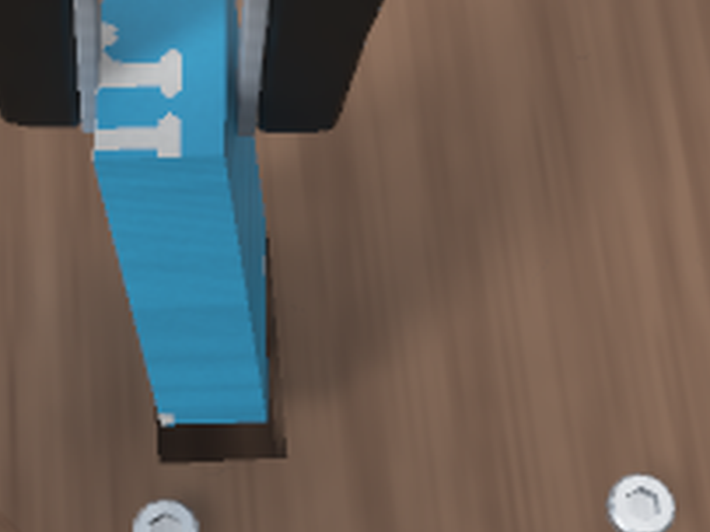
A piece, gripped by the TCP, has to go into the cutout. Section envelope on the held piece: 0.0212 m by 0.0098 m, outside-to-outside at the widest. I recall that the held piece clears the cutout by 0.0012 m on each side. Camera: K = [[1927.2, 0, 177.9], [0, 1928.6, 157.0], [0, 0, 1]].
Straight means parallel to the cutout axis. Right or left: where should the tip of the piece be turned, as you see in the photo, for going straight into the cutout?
left
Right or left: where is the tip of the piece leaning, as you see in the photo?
right
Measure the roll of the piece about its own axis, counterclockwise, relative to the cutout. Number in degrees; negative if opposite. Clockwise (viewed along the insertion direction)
-4
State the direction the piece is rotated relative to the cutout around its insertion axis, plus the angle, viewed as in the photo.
clockwise, 4°
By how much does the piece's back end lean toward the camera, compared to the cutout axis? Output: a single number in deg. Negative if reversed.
-7
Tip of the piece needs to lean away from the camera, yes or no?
Yes
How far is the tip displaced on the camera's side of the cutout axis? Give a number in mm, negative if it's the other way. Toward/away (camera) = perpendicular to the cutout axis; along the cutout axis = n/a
-0.5
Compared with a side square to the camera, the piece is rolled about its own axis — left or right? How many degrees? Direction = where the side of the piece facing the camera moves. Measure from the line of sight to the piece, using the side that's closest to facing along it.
10 degrees left
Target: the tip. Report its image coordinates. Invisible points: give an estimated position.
(215, 323)
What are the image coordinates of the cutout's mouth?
(214, 344)
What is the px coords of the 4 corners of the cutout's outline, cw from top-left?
(145, 236), (267, 230), (287, 457), (158, 464)
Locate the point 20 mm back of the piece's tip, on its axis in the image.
(193, 209)
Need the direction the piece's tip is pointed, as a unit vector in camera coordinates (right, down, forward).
[0.11, 0.56, 0.82]
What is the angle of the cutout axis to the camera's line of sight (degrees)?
21
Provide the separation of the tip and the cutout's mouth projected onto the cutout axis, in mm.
4.2
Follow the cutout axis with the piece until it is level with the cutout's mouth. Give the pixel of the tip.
(214, 339)
